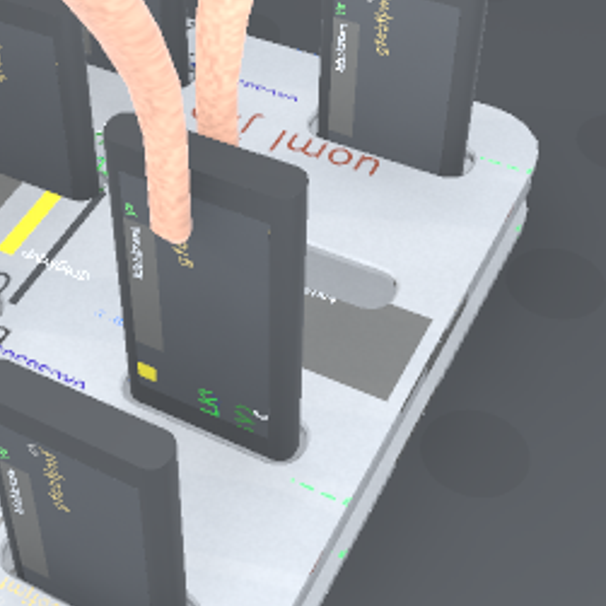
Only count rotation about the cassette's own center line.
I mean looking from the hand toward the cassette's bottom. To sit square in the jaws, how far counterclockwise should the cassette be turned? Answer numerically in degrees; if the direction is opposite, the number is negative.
-6.1
